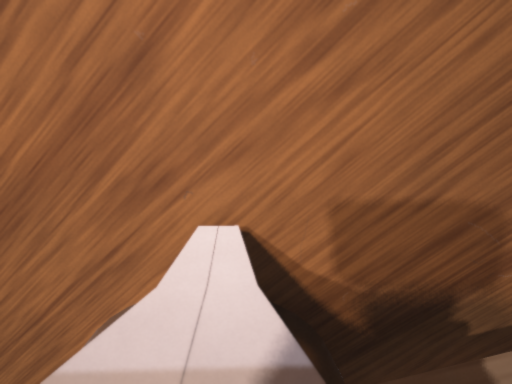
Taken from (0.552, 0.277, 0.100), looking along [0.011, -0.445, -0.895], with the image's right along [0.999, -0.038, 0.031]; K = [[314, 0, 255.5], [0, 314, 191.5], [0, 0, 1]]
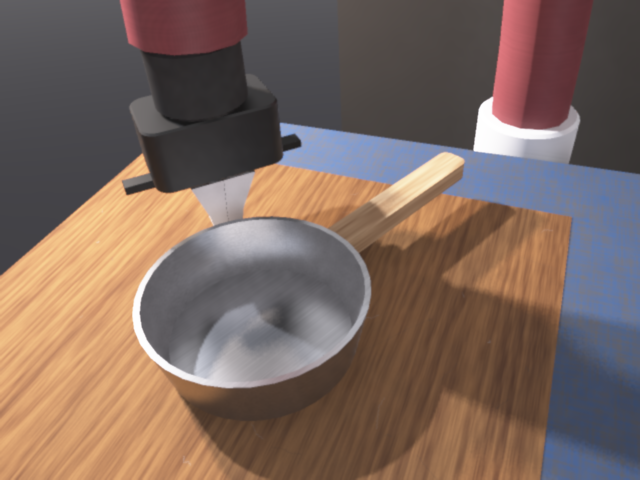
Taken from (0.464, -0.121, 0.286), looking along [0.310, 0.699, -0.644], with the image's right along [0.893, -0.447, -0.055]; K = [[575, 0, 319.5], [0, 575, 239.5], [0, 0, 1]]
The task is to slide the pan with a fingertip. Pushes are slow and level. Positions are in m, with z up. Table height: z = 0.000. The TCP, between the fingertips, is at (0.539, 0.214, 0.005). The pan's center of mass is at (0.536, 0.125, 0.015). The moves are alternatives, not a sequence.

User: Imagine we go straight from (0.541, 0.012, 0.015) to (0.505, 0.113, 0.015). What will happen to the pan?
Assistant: It slides, and turns clockwise by about 25° (seen from above).

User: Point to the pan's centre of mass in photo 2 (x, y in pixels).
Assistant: (271, 310)

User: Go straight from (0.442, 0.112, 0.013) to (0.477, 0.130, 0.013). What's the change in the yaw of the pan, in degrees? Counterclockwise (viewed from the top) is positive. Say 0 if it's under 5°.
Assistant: -11

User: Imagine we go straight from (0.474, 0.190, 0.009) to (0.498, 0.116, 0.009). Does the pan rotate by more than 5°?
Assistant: Yes

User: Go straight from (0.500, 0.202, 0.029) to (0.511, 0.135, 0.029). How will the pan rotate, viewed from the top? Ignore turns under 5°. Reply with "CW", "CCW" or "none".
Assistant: CCW
